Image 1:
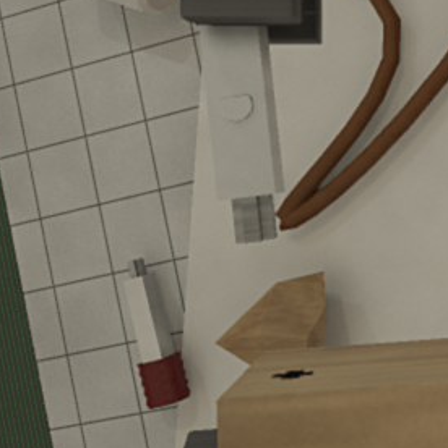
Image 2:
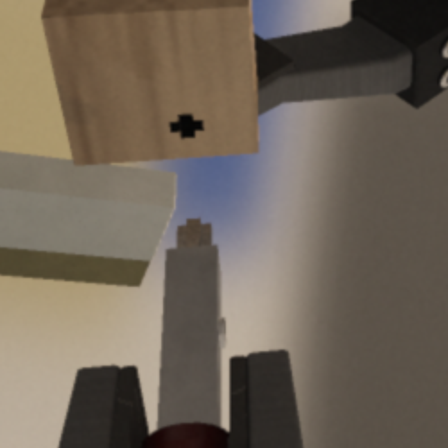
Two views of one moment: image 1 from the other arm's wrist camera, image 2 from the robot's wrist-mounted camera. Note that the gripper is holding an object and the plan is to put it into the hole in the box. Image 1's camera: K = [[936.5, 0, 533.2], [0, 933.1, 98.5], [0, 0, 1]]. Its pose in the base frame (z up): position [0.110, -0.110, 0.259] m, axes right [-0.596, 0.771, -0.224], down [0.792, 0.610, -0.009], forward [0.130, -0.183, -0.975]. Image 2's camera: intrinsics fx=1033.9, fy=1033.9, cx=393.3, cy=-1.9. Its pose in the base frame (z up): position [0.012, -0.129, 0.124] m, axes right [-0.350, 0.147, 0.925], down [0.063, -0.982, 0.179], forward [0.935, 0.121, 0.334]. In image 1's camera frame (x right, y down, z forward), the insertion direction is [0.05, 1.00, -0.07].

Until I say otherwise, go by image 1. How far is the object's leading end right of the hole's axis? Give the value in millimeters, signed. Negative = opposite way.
-3.8
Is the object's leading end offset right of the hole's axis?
no
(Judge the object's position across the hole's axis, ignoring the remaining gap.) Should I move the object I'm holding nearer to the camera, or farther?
I should move it farther.
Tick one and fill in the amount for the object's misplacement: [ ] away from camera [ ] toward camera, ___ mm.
Toward camera, 0.8 mm
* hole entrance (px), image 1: (292, 374)
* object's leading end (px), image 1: (256, 240)
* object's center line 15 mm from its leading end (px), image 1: (244, 122)
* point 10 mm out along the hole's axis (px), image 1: (289, 294)
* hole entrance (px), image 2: (186, 126)
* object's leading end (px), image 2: (195, 228)
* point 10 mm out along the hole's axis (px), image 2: (184, 174)
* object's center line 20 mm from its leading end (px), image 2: (191, 357)
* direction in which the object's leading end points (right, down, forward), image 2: [-0.12, -0.65, 0.75]
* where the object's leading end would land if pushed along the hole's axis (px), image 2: (198, 142)
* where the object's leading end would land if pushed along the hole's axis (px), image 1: (261, 379)
